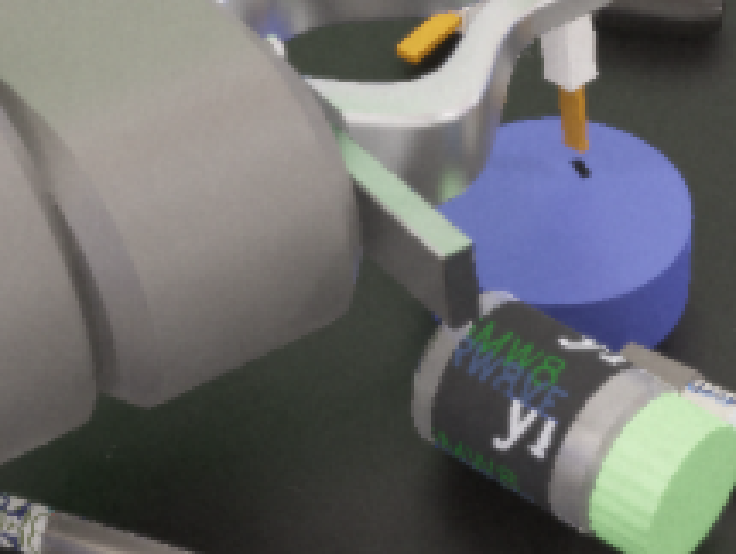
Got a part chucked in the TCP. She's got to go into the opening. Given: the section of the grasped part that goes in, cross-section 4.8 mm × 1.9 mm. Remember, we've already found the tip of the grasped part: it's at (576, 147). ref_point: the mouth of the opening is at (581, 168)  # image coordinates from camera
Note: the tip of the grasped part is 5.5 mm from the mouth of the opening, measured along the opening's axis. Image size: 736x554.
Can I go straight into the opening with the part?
No. Swing the part's rear end 4° right and 6° toward the camera, pivoting on its leading end. Turn it 20° clockwise, as seen from its rear end. Shift the part 1 mm right. Then push it straight in.
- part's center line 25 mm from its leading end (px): (566, 30)
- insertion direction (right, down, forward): [-0.06, 0.59, 0.81]
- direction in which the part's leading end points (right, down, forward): [0.02, 0.66, 0.75]
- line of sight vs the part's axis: 55°
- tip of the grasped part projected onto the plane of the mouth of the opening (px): (575, 169)
